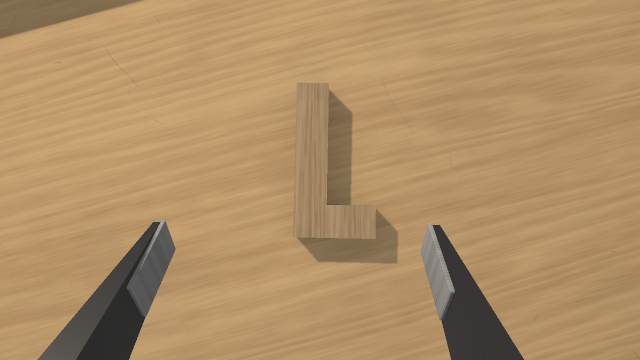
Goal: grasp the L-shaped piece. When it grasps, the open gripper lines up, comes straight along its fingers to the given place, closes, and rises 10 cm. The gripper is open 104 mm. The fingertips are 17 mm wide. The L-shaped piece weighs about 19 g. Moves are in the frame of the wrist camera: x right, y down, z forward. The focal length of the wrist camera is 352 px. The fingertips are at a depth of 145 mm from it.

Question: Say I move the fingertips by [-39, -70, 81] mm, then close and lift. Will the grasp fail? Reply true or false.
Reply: true

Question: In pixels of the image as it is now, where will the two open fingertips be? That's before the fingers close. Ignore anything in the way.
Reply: [163, 105] and [325, 107]
